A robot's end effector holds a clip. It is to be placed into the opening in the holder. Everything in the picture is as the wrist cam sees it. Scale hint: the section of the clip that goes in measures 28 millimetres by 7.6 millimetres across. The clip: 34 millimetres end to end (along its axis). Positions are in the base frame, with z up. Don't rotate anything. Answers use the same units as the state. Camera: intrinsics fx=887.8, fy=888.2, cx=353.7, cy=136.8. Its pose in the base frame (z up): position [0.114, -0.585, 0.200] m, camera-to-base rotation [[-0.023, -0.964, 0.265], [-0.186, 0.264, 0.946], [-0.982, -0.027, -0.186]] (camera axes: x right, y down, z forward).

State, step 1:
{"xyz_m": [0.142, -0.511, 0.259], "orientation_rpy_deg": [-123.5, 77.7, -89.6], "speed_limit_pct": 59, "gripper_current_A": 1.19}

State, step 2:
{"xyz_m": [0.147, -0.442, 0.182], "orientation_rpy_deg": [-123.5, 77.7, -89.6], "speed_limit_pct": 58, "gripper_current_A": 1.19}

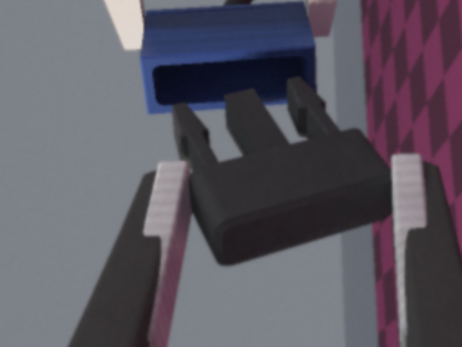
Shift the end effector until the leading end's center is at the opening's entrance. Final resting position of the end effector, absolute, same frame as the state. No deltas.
[0.153, -0.440, 0.183]

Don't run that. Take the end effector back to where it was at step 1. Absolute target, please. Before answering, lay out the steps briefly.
Now at [0.147, -0.442, 0.182]
Move by [-0.005, -0.069, 0.077]
x: 0.147 - 0.005 = 0.142
y: -0.442 - 0.069 = -0.511
z: 0.182 + 0.077 = 0.259
Final answer: [0.142, -0.511, 0.259]
